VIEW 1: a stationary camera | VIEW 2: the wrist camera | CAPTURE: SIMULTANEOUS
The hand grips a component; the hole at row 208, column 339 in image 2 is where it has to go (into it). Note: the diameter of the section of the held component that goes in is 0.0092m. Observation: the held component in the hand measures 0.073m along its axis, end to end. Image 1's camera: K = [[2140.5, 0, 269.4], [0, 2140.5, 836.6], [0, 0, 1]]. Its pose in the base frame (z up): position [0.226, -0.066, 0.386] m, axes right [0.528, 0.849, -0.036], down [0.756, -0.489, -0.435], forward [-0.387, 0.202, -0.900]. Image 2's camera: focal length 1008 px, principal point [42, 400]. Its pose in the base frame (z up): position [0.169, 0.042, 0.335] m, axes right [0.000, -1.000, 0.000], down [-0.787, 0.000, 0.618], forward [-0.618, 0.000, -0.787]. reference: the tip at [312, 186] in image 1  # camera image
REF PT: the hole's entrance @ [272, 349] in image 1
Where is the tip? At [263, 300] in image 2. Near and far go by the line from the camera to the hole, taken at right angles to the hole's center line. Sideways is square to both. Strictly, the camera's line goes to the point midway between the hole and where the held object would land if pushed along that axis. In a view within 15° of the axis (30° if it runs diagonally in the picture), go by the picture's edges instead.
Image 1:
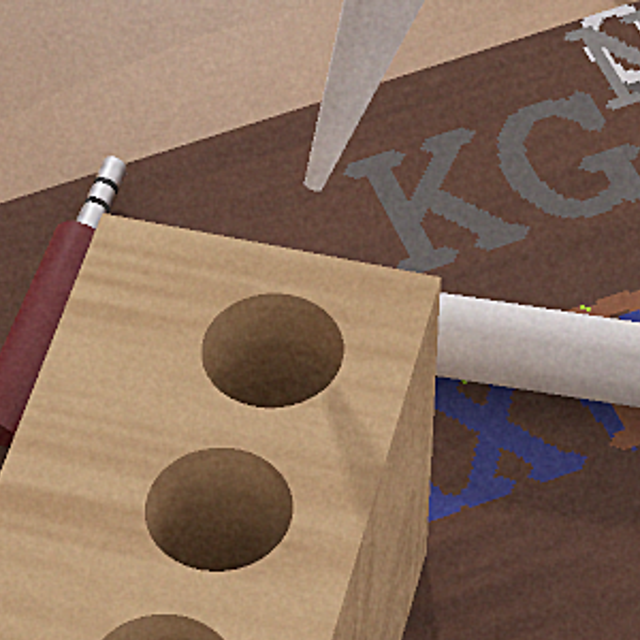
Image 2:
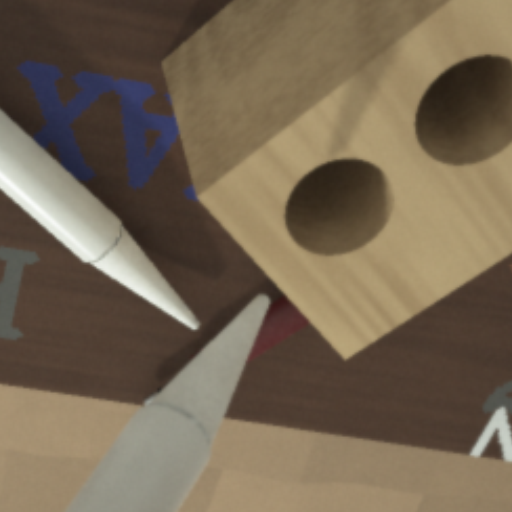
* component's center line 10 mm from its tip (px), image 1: [347, 91]
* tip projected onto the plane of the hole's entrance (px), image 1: [314, 248]
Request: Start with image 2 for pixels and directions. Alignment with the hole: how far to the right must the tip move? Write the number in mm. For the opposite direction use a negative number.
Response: 13
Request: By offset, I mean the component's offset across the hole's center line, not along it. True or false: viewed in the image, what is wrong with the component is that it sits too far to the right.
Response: False
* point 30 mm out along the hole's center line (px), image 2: [401, 335]
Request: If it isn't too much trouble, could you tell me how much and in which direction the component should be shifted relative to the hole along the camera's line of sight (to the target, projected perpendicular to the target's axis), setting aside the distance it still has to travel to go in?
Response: 3 mm toward the camera
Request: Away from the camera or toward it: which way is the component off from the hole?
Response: away
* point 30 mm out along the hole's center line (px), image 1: [260, 132]
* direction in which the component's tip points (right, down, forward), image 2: [0.52, -0.64, 0.57]
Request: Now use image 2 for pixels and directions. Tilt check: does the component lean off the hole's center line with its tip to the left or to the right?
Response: right
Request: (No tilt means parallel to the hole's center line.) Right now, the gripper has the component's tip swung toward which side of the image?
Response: Right
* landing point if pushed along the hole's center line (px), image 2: [252, 265]
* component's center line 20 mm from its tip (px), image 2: [198, 396]
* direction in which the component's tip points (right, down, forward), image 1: [-0.33, 0.73, 0.60]
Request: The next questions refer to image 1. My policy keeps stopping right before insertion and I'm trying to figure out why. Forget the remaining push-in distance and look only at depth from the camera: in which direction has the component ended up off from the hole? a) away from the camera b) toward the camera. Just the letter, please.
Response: a
